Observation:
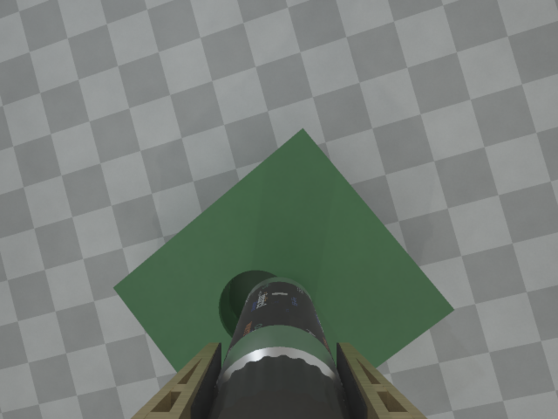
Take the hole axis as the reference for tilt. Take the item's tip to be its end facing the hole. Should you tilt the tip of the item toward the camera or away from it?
toward

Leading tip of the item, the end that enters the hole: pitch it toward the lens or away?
Toward the lens

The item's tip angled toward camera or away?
away

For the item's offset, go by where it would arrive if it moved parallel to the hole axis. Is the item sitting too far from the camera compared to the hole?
No

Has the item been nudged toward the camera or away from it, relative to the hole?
Toward it

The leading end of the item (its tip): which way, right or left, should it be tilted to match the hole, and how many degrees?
Right, 5°

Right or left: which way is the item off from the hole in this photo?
It's off to the right.
